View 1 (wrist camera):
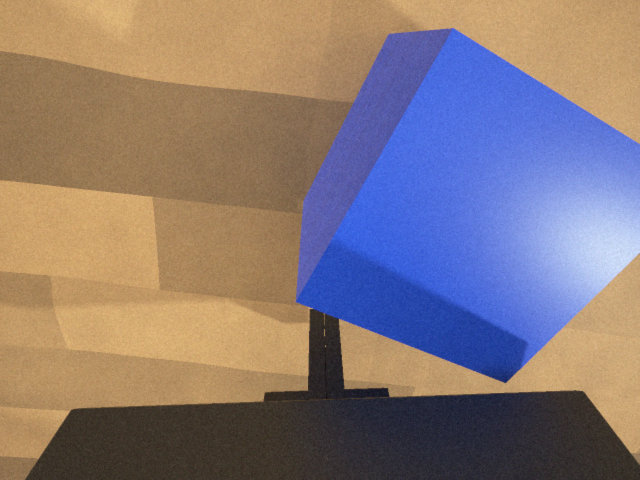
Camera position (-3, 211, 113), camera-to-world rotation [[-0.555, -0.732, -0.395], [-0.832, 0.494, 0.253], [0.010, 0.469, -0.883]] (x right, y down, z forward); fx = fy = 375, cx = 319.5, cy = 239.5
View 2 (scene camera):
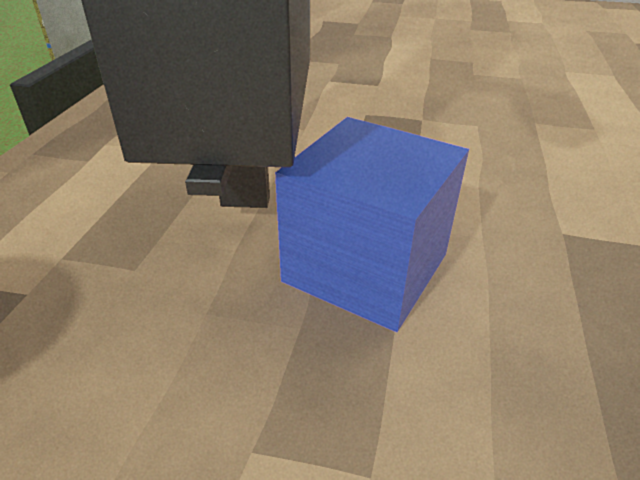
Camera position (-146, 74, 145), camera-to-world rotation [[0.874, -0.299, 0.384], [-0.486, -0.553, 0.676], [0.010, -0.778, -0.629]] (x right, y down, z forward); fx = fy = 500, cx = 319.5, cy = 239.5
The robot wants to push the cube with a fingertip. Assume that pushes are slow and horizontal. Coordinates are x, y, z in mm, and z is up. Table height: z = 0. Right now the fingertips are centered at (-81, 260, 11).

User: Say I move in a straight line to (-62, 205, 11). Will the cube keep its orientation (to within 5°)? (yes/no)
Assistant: no

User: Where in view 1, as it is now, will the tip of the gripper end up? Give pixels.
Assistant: (444, 212)

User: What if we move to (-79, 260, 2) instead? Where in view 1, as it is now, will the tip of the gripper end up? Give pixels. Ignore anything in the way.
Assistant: (321, 312)
